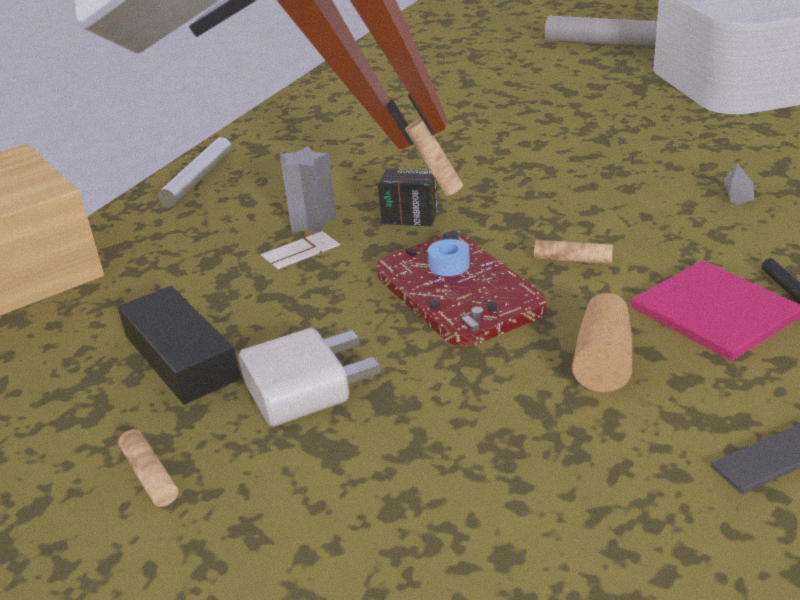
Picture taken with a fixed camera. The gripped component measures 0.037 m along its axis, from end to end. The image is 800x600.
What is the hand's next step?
Tilt the gripped component's top 27.0° right and 4.6° toward the camera, pivoting on its lower end. Move the gripped component 4.0 mm left and 11.1 mm toward the camera. Then guide it straight in.
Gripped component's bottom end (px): (454, 189)
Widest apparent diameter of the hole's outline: 20 px
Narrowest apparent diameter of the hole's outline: 10 px
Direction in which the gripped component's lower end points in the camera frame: [0.52, 0.76, 0.40]
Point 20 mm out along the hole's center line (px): (446, 211)
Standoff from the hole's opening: 25.8 mm
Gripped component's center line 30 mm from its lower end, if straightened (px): (451, 129)
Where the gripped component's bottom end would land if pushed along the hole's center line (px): (456, 237)
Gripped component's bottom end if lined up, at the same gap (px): (445, 200)
